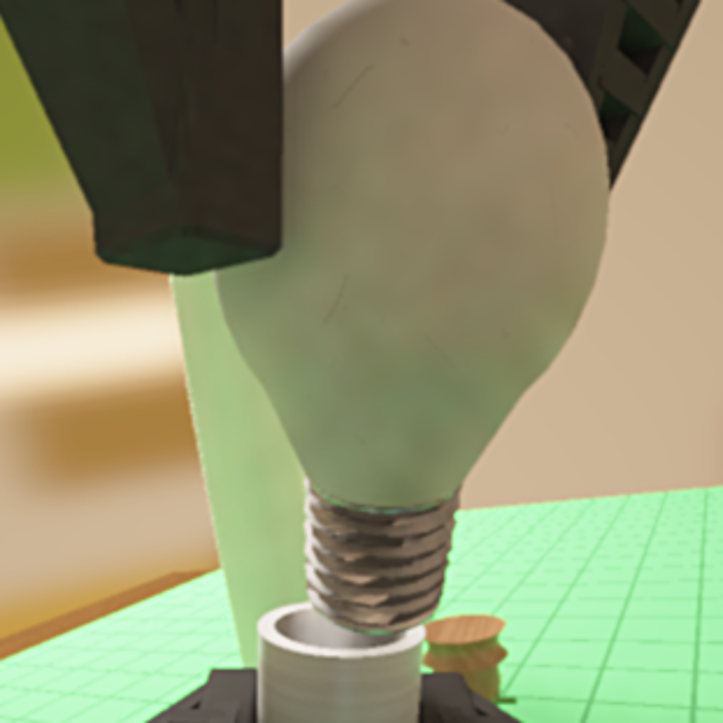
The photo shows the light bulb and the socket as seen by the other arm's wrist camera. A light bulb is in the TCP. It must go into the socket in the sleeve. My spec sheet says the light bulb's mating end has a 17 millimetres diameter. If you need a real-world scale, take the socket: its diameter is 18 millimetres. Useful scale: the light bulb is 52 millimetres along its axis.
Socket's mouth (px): (340, 625)
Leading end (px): (374, 593)
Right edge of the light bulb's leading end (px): (437, 596)
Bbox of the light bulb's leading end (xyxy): [312, 557, 438, 634]
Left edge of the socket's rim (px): (273, 622)
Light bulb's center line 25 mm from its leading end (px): (389, 388)
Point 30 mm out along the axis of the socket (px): (350, 385)
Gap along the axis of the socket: 6 mm
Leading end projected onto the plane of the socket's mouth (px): (371, 639)
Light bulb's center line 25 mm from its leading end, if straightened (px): (387, 373)
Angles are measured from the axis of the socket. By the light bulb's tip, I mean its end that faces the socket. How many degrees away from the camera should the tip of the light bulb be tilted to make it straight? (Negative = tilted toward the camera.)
-22°
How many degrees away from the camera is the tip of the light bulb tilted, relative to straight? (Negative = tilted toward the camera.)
22°
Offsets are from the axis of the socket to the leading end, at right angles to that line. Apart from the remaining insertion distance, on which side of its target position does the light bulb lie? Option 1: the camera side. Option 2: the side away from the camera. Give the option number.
1
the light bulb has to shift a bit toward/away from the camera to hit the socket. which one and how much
away, 5 mm
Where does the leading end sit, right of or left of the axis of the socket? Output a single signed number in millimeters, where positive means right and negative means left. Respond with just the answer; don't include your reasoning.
4
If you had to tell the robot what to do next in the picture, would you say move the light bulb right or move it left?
I'd say move it left.
